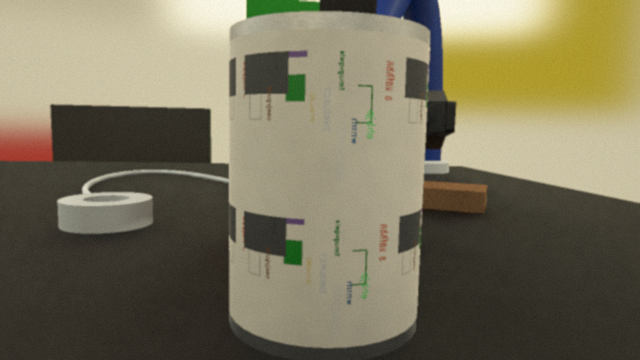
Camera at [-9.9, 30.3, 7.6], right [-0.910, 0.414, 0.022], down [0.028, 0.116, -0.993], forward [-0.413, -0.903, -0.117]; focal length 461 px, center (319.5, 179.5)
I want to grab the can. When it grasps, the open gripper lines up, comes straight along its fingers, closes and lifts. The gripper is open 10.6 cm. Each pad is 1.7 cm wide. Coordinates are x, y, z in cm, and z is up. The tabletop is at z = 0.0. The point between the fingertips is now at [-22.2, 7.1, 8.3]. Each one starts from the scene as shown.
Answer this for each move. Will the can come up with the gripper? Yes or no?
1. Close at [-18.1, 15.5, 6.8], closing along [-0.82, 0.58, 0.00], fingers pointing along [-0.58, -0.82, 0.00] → Yes
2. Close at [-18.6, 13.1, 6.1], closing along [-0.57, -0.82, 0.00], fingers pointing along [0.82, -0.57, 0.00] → Yes
